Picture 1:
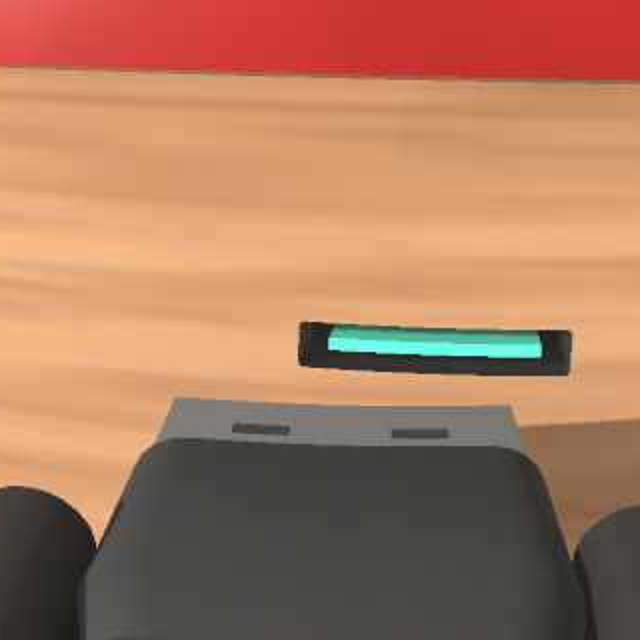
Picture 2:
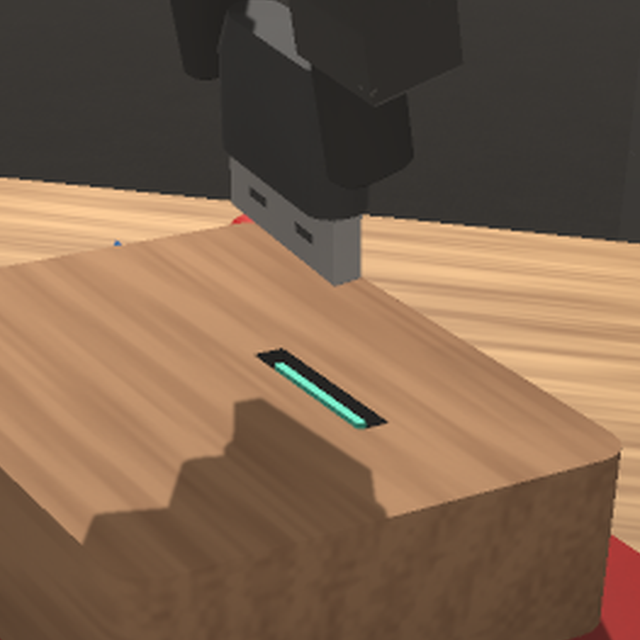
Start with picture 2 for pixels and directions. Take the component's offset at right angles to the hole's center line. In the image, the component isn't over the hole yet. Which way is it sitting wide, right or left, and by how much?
Left, 4.6 mm

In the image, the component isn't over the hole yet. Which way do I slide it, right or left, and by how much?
Right, 4.6 mm

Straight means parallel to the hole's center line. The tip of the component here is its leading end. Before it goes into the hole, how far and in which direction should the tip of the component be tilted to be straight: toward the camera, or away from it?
8.3° toward the camera

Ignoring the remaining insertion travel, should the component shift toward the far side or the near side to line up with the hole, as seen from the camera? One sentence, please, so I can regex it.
It should shift toward the near side.

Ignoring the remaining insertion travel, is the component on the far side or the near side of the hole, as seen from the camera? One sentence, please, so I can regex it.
It is on the far side.

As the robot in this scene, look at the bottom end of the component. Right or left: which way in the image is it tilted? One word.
right
